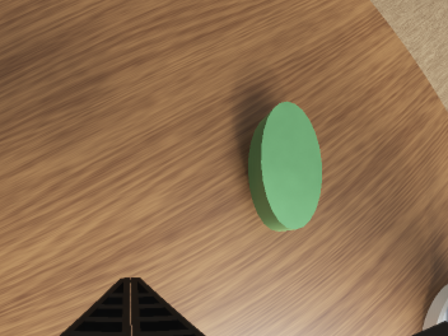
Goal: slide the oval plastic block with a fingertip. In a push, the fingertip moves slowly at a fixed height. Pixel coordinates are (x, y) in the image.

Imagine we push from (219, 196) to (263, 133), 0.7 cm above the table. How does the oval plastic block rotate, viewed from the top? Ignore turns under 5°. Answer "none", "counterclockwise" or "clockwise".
clockwise

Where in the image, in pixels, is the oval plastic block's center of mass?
(284, 167)
